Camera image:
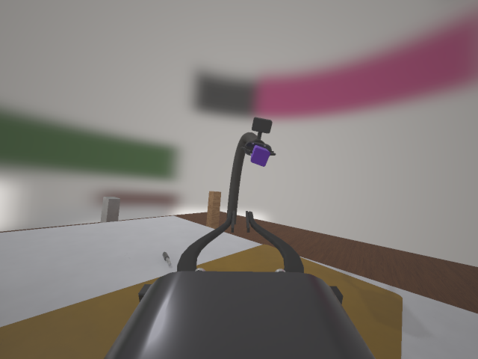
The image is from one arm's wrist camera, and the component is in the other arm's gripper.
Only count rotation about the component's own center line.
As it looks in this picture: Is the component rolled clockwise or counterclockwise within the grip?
clockwise
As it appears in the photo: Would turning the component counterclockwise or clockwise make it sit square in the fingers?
counterclockwise
